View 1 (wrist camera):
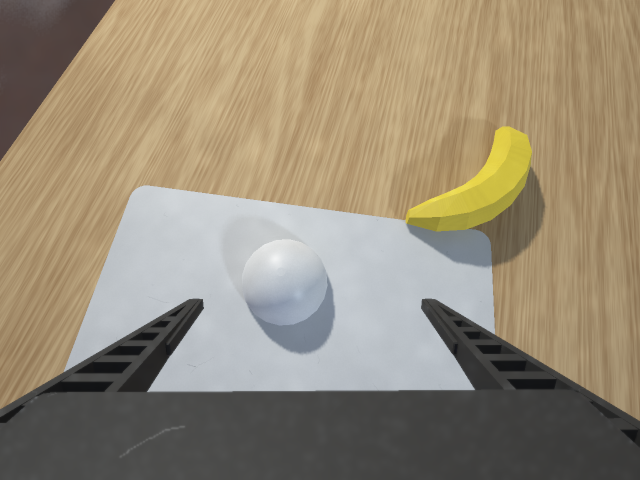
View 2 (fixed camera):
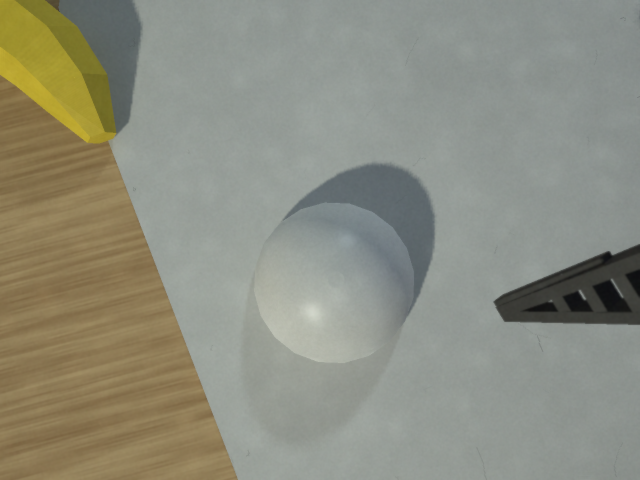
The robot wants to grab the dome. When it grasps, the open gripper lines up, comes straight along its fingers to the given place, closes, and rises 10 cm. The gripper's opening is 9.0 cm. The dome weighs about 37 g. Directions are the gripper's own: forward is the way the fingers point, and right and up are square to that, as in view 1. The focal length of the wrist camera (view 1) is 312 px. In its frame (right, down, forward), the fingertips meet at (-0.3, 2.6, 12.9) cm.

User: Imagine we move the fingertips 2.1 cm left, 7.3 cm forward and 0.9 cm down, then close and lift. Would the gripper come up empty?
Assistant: Yes

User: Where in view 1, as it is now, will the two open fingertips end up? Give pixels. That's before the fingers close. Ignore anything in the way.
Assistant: (210, 263) and (349, 263)

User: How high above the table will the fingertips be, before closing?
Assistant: 3.1 cm

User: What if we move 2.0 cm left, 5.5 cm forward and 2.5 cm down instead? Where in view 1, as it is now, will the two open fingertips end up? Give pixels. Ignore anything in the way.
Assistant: (204, 298) and (353, 298)

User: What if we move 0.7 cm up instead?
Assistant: (202, 288) and (422, 289)
